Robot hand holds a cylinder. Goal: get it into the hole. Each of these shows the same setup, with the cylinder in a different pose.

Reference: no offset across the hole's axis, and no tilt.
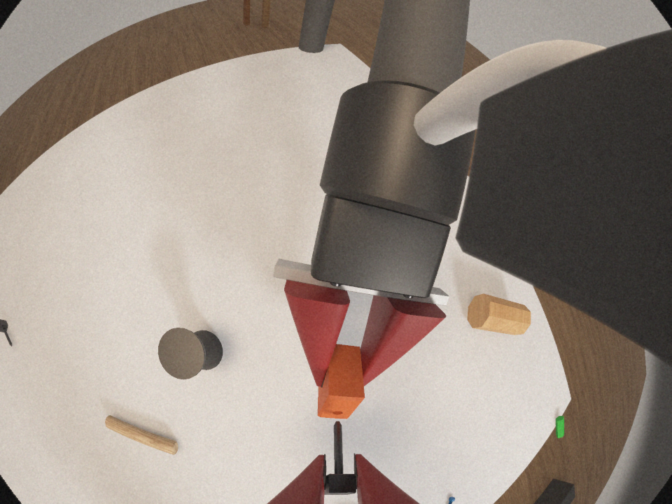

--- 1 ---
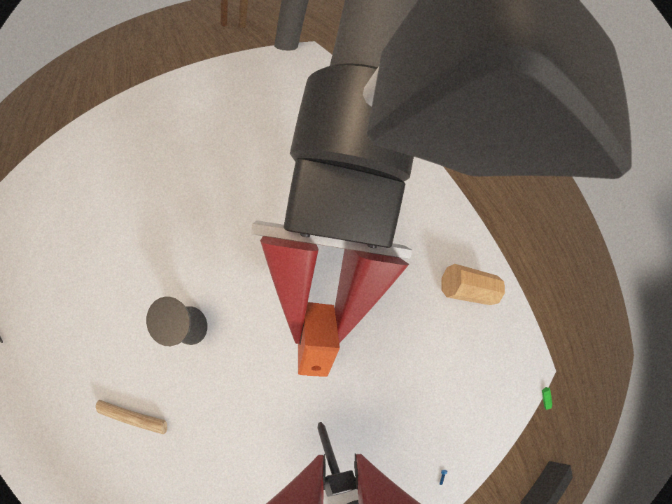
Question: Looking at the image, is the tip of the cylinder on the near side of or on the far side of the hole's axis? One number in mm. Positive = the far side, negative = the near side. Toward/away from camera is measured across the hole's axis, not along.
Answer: 10.2

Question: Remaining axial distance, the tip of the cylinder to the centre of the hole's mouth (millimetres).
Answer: 30.0 mm

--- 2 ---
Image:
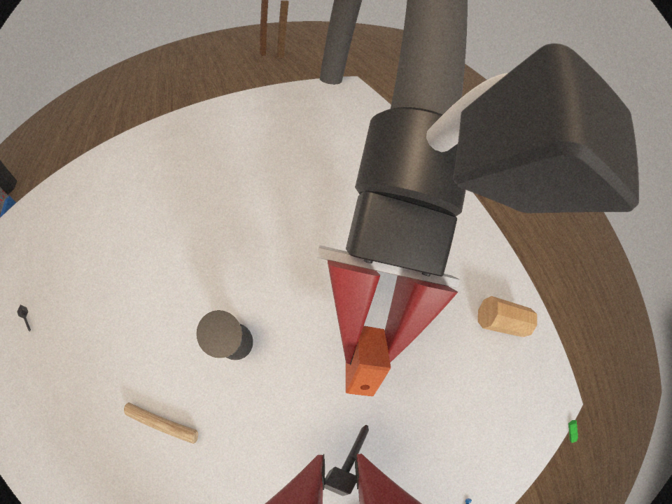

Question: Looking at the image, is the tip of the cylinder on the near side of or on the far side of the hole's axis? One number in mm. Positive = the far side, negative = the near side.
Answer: 3.8

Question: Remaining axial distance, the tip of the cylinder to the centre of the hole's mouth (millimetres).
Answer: 24.5 mm

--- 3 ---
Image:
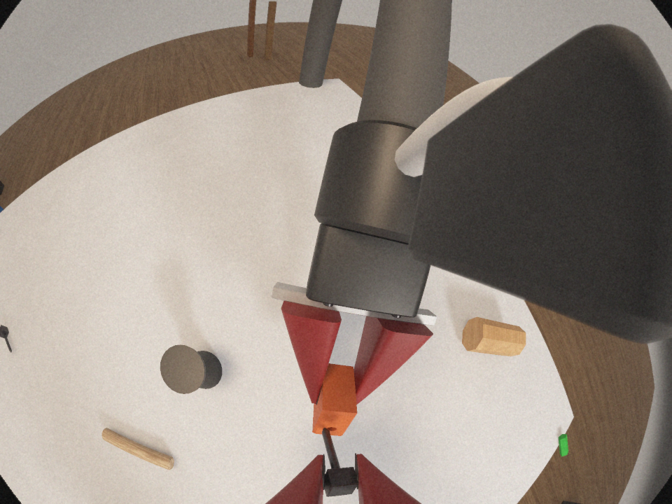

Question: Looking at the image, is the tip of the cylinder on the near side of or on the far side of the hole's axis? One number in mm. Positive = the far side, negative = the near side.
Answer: -1.6

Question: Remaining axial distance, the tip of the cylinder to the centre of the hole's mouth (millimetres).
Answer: 0.4 mm
